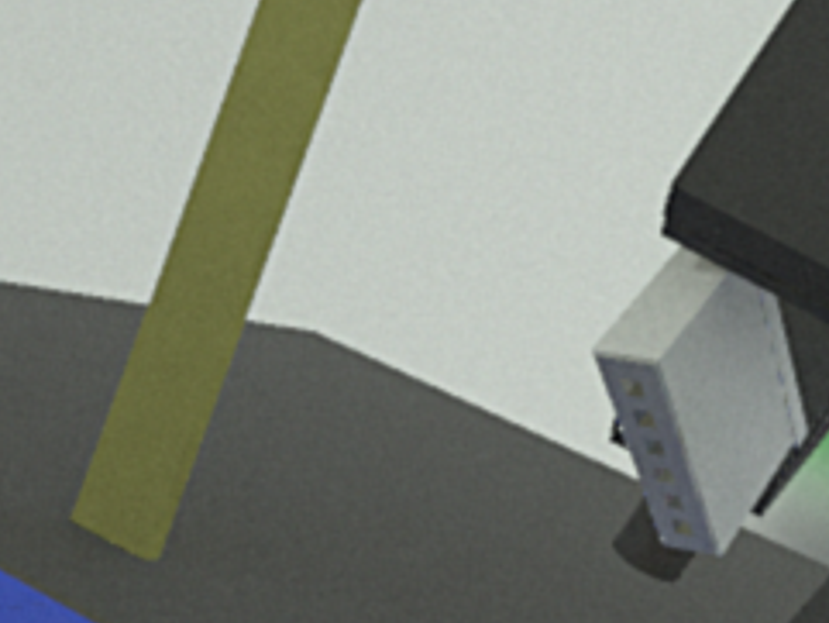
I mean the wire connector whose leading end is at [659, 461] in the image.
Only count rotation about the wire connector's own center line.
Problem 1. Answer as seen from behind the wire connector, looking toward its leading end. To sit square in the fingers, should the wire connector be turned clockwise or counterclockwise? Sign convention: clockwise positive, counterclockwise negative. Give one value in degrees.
-26
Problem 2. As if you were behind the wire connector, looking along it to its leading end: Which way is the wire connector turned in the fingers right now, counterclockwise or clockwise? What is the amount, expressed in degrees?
clockwise, 26°
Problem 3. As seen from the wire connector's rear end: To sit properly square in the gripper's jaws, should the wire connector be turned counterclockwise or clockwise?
counterclockwise
